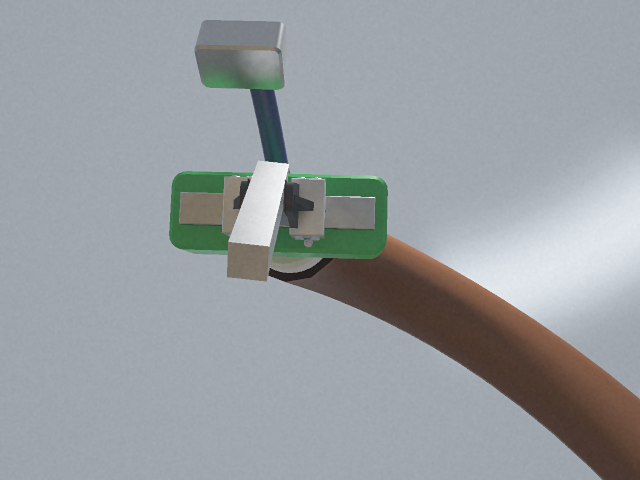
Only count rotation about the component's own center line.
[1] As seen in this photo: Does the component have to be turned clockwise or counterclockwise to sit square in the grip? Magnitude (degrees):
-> 5 deg counterclockwise
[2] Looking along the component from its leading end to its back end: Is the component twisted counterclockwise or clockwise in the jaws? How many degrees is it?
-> 5 deg clockwise
